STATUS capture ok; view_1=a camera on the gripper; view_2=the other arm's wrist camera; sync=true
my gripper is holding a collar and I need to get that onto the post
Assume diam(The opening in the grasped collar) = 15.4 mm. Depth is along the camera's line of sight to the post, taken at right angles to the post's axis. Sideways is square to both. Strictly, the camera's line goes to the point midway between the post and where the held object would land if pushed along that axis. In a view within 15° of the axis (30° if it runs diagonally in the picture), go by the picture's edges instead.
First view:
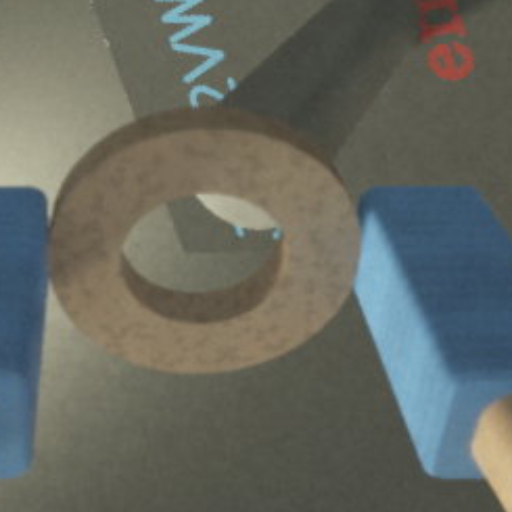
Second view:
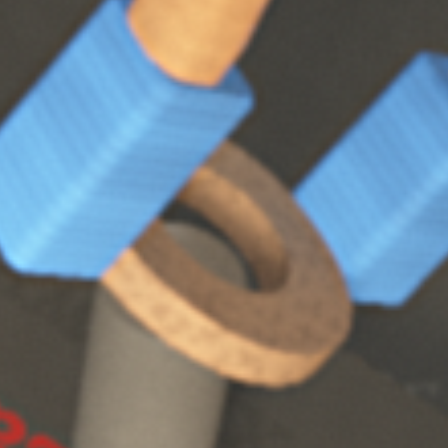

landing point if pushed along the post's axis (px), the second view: [181, 311]
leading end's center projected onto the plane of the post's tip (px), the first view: [230, 195]
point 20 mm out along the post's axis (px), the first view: [147, 277]
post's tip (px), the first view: [242, 170]
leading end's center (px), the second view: [191, 257]

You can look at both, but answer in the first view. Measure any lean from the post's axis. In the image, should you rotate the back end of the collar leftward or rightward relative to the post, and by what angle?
Leftward, 29.3°

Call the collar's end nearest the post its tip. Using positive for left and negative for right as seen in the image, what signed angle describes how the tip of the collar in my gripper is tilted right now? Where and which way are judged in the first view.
29.3°
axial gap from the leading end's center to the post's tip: 8 mm
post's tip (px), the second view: [172, 280]

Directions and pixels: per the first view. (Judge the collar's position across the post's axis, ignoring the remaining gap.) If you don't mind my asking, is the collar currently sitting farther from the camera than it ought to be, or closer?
farther
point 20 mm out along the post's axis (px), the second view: [199, 131]
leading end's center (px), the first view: [199, 232]

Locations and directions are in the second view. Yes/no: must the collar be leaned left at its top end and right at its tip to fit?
yes
